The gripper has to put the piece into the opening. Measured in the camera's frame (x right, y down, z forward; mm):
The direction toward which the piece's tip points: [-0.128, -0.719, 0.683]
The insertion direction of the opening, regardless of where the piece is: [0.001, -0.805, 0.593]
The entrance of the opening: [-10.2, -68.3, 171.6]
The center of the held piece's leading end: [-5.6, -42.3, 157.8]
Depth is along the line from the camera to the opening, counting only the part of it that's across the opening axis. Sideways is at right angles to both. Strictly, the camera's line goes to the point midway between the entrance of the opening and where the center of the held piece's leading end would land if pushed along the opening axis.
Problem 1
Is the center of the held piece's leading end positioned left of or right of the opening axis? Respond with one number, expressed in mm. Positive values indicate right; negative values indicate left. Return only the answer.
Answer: 5

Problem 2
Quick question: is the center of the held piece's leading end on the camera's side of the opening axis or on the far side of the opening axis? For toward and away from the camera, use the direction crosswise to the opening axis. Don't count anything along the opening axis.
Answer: Far side

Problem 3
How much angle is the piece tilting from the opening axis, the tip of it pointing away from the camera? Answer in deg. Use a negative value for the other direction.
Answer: 8

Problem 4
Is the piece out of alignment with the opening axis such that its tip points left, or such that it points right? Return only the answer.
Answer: Left
